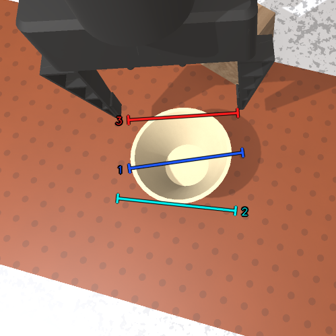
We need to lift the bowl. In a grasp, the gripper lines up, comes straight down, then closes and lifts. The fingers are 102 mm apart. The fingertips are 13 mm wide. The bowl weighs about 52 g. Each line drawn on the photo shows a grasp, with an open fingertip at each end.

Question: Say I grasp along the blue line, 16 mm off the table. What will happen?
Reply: It's held firmly, and lifts cleanly.
